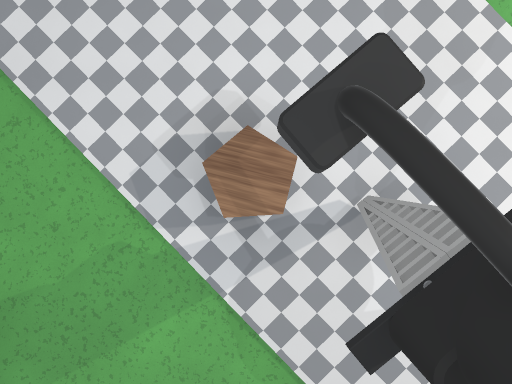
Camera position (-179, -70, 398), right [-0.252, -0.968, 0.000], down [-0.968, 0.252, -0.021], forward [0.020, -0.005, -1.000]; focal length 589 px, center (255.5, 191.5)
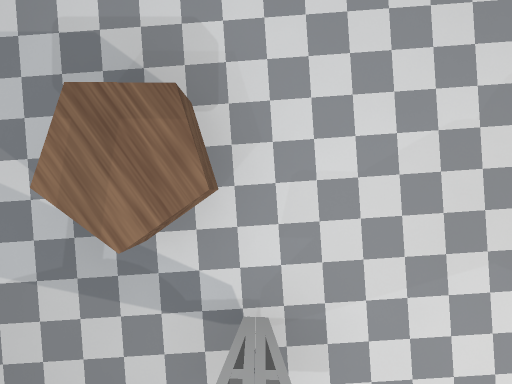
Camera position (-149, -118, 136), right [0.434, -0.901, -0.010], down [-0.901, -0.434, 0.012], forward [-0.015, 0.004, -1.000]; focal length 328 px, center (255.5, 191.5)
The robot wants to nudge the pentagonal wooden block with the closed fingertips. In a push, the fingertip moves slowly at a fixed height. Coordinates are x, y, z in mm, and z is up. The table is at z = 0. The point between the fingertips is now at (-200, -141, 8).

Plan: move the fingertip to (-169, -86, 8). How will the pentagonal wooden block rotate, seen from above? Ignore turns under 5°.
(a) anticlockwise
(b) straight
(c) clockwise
b
